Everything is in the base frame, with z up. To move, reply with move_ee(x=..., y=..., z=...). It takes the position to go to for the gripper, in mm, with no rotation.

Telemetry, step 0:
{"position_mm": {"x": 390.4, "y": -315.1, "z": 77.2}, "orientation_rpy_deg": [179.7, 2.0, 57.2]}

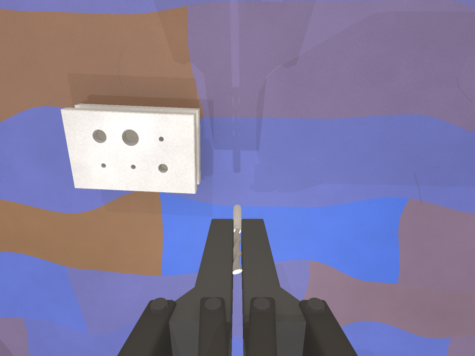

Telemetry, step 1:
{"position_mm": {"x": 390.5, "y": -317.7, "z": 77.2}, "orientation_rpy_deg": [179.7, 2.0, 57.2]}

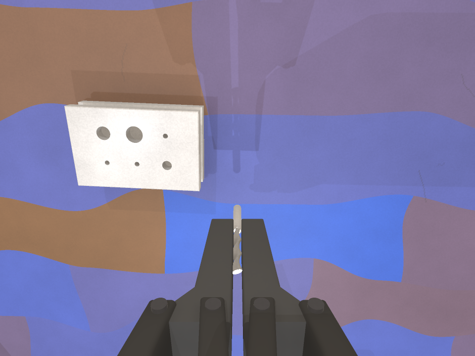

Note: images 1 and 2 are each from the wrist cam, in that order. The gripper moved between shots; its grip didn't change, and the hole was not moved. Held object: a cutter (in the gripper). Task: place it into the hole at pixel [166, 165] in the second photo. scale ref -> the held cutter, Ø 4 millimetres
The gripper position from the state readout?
{"x": 390.5, "y": -317.7, "z": 77.2}

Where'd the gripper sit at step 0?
{"x": 390.4, "y": -315.1, "z": 77.2}

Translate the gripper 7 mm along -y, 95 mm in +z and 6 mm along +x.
move_ee(x=396.5, y=-324.7, z=172.2)

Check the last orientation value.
[179.7, 2.0, 57.2]
